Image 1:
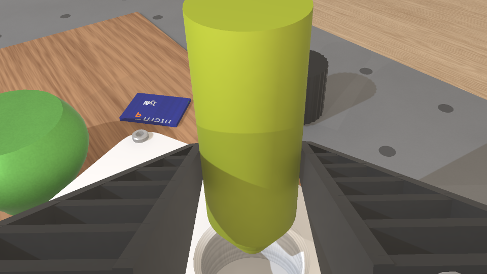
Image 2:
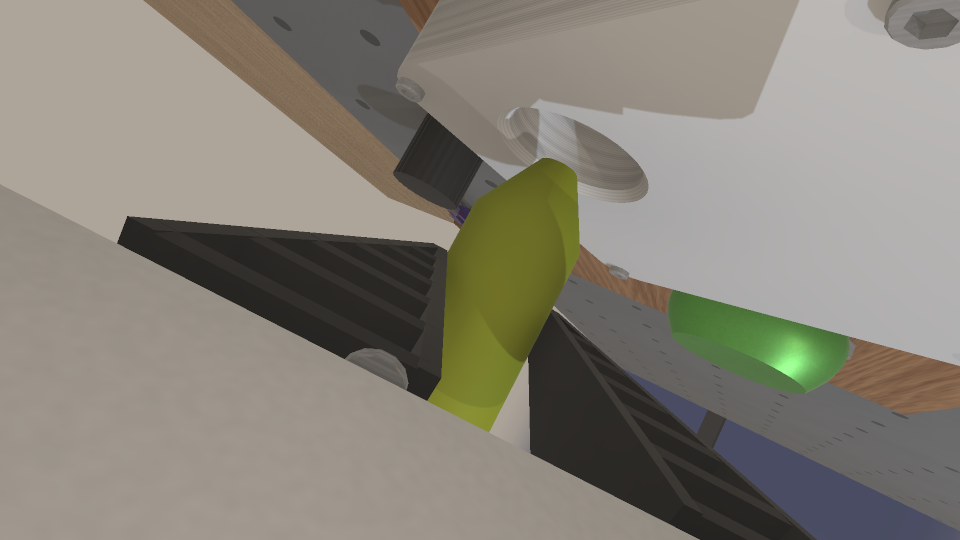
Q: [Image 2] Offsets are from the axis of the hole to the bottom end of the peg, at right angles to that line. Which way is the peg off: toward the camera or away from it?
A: Away from the camera, 4.1 mm.
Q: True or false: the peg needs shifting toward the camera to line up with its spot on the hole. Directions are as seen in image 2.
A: True
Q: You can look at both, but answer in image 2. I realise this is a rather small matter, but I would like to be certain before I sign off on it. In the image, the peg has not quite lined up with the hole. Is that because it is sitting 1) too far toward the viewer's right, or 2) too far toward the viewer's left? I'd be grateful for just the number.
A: 2
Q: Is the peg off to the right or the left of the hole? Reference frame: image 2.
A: It's off to the left.
